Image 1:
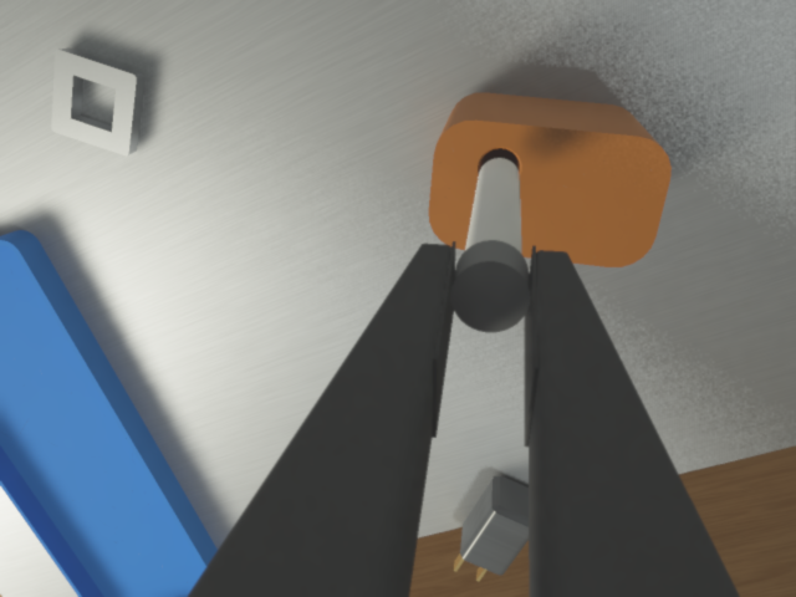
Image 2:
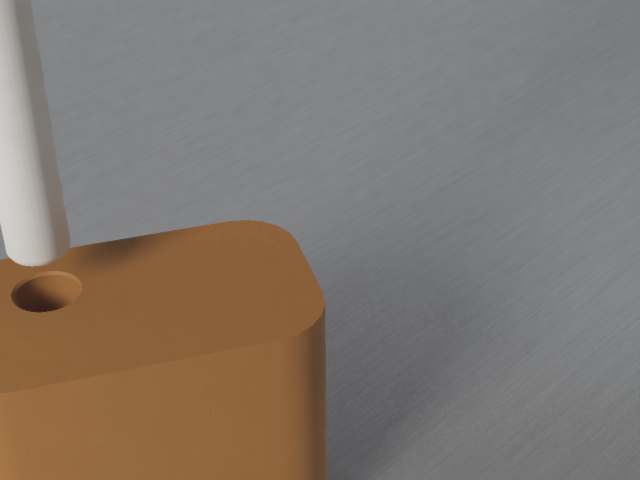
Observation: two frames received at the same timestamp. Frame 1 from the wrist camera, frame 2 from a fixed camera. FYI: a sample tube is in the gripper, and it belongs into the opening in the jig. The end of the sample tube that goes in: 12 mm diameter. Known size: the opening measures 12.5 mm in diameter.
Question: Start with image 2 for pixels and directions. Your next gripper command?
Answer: It's lined up and straight, so push it straight in.
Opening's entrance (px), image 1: (499, 168)
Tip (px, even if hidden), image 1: (498, 177)
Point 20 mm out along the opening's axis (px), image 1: (498, 186)
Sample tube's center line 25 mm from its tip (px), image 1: (497, 201)
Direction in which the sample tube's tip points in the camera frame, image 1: [0.15, -0.42, 0.89]
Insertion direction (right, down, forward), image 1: [0.15, -0.42, 0.89]
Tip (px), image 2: (39, 250)
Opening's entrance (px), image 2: (46, 291)
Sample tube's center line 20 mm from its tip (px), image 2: (22, 157)
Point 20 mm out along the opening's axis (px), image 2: (30, 203)
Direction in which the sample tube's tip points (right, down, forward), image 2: [0.02, 0.83, 0.55]
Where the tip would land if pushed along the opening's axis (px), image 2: (46, 291)
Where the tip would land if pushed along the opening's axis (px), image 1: (499, 169)
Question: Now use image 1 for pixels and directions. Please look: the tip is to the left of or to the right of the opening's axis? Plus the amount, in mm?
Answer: 0.0 mm
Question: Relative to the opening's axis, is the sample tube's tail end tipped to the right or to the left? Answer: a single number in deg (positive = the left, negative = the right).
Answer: 0
